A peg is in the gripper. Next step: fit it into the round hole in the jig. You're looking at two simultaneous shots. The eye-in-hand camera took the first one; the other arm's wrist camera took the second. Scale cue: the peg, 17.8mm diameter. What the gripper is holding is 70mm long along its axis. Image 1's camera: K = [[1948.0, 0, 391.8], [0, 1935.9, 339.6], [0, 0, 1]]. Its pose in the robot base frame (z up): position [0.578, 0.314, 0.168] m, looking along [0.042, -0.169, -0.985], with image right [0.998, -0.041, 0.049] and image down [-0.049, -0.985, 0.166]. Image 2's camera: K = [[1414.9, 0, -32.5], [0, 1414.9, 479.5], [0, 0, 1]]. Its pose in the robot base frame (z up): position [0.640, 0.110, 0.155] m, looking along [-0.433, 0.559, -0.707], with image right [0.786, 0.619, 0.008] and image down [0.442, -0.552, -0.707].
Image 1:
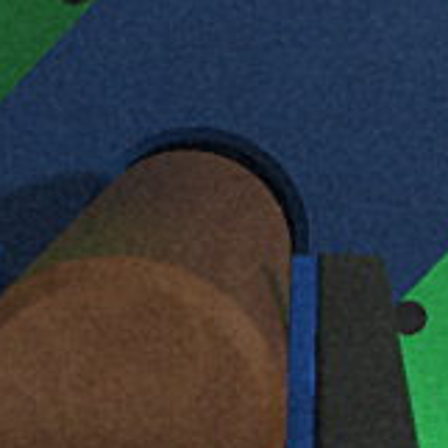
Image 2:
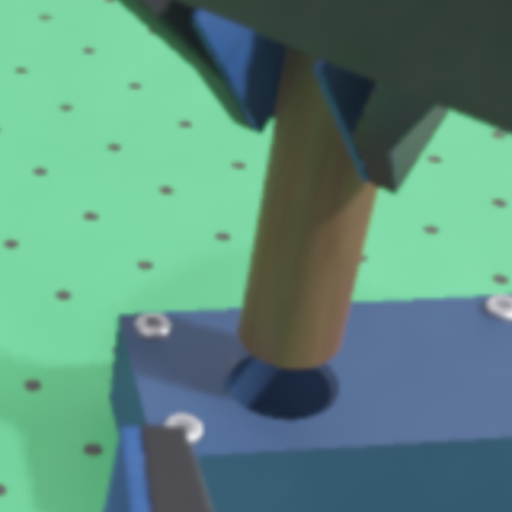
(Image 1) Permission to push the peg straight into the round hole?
Yes. It's lined up and straight, so slide it straight in.
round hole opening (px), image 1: [196, 239]
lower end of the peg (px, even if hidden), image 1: [188, 251]
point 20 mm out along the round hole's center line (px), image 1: [183, 267]
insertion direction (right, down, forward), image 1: [-0.05, -0.17, 0.98]
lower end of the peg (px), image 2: [288, 340]
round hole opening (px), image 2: [280, 380]
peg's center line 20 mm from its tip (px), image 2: [308, 244]
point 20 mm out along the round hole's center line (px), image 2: [299, 290]
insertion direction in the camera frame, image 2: [-0.01, 0.71, 0.71]
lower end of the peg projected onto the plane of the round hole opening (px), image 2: [279, 380]
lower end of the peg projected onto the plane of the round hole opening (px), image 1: [194, 239]
